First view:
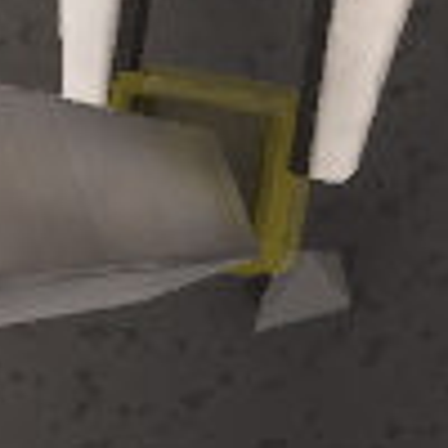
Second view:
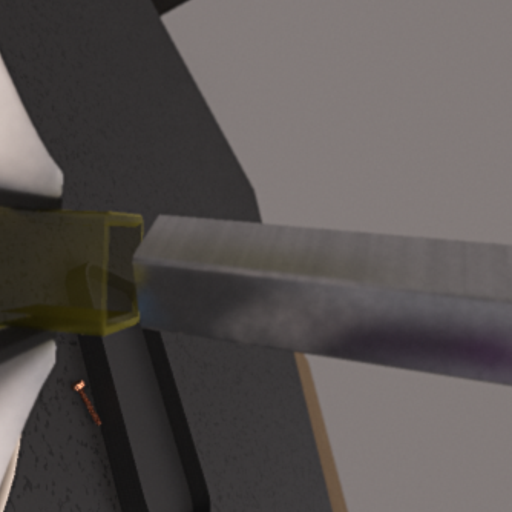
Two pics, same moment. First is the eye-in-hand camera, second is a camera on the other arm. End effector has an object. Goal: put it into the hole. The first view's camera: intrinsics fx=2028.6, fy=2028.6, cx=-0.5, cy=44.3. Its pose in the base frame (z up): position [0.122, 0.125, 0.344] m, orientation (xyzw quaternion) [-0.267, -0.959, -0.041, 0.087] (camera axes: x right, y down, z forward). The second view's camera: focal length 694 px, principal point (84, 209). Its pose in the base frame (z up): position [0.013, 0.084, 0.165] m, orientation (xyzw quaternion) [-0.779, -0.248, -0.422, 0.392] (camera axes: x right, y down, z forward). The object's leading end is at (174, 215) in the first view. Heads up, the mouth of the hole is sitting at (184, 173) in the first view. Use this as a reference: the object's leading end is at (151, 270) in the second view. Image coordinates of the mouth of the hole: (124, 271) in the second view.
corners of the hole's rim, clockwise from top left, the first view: (128, 92), (265, 117), (241, 255), (105, 228)
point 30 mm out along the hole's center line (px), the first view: (136, 182)
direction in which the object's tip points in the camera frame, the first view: [0.29, 0.08, 0.95]
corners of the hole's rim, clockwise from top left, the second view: (111, 225), (140, 227), (136, 312), (107, 321)
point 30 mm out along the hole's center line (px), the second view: (307, 283)
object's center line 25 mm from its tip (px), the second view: (298, 288)
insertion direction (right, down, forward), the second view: [-0.93, -0.03, 0.37]
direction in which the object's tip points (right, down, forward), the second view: [-0.91, -0.08, 0.41]
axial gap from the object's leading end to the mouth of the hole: 3 mm
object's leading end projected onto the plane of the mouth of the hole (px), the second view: (133, 269)
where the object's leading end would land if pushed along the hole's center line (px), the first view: (179, 214)
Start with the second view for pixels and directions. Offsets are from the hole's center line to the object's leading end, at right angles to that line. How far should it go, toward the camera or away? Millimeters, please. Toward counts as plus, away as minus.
+5 mm
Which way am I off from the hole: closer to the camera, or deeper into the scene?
Deeper into the scene.
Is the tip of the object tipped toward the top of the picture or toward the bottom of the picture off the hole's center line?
up
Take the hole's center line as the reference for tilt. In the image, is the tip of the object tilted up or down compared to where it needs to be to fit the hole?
up
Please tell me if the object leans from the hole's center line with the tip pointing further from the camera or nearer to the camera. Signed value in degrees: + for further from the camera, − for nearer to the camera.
2
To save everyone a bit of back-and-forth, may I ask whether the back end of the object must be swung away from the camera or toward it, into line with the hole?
Away
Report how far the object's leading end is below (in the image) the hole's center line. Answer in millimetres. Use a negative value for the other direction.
-1
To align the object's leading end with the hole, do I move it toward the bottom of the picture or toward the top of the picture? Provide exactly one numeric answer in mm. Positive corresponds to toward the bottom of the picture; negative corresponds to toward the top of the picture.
1
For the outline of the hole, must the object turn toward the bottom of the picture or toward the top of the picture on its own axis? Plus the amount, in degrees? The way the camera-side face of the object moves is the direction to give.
31° up
